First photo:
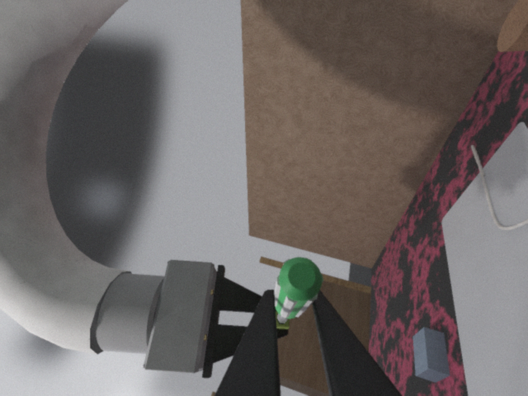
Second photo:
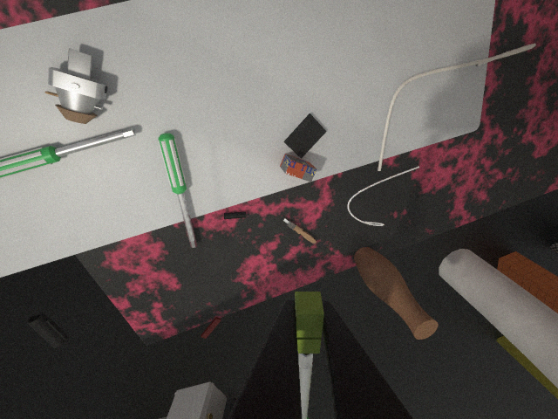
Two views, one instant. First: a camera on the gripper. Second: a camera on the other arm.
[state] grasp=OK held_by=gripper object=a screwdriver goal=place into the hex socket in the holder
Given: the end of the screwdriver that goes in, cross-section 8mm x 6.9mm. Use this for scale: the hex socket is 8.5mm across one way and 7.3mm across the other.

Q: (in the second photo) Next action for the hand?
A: It's lined up and straight, so slide it straight in.
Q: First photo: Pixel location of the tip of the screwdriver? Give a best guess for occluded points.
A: (282, 318)
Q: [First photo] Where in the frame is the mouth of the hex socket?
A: (281, 319)
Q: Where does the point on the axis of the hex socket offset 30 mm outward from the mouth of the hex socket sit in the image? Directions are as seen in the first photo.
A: (283, 314)
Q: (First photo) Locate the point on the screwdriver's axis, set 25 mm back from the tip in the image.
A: (283, 314)
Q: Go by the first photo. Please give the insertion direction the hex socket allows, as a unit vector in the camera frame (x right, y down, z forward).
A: [0.01, 0.50, 0.87]
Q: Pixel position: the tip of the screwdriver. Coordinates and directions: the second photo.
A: (305, 349)
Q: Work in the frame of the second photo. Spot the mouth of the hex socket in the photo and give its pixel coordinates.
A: (306, 342)
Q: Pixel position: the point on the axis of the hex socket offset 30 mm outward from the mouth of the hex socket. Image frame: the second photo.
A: (303, 378)
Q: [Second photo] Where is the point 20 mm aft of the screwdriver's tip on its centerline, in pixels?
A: (303, 373)
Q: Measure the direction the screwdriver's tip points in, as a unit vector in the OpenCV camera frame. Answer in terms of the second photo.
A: [0.00, -0.87, -0.50]
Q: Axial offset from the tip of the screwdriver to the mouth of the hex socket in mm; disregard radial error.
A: 5.3 mm
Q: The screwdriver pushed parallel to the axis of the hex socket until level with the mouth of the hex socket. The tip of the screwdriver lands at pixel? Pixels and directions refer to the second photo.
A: (306, 342)
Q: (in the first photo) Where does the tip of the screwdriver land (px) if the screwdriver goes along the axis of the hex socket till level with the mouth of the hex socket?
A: (281, 319)
